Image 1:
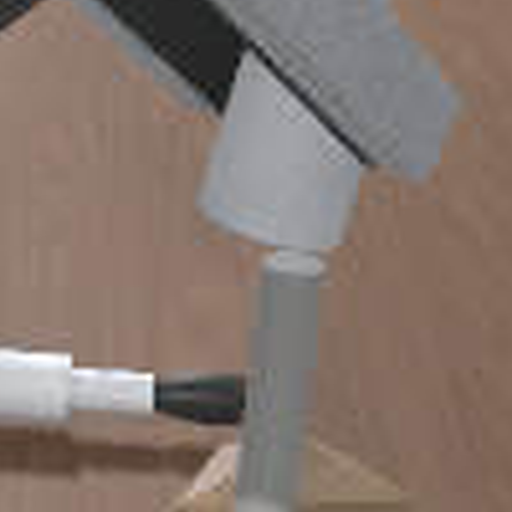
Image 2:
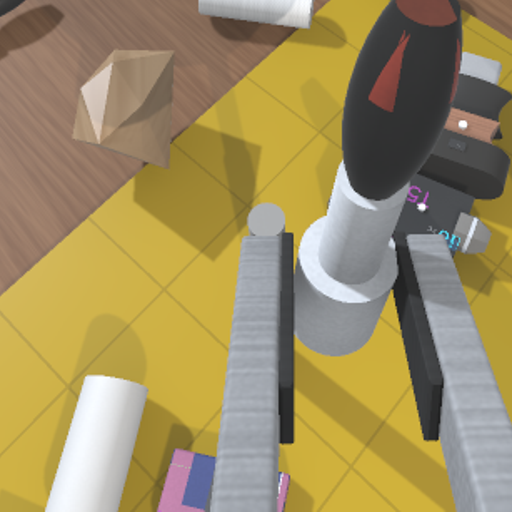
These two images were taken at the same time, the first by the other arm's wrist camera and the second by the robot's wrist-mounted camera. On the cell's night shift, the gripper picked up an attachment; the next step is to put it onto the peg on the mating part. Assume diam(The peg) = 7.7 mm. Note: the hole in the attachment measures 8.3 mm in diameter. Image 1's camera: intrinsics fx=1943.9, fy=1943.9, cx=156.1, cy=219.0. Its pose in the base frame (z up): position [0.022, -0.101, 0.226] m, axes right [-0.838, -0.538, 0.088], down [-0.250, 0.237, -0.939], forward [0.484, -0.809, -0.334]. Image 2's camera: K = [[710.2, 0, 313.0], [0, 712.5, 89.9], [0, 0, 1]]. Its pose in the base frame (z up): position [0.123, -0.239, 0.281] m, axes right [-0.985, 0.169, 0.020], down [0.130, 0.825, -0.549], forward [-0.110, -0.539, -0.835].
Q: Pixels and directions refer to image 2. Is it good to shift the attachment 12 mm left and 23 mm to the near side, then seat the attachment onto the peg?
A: Not yet. That move goes the wrong way. Swing the attachment's tail end 6° left and 10° to the near side, pivoting on its lower end. Move the attachment 12 mm left and 23 mm to the far side. Then guide it straight on.

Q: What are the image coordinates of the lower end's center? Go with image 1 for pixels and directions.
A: [267, 224]

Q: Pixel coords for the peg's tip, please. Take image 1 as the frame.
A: [293, 262]

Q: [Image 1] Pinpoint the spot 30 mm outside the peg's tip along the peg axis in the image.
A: [322, 19]

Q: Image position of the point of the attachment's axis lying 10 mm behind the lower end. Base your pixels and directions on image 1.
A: [295, 136]

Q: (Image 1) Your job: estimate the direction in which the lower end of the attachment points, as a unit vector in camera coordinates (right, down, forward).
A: [-0.28, 0.92, 0.27]

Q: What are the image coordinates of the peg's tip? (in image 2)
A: [266, 220]

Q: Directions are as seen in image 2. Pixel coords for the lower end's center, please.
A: [331, 312]

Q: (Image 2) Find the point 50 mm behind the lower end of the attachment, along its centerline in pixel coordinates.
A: [390, 124]

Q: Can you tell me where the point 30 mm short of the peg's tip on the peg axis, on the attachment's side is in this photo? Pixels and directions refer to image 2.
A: [260, 149]

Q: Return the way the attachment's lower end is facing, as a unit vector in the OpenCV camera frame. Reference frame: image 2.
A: [-0.12, 0.68, 0.72]

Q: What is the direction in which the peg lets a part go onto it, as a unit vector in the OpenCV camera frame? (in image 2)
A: [-0.02, 0.55, 0.84]

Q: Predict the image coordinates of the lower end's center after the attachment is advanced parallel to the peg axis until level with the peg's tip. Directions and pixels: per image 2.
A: [328, 333]

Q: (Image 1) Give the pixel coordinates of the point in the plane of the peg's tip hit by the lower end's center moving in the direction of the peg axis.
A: [254, 341]
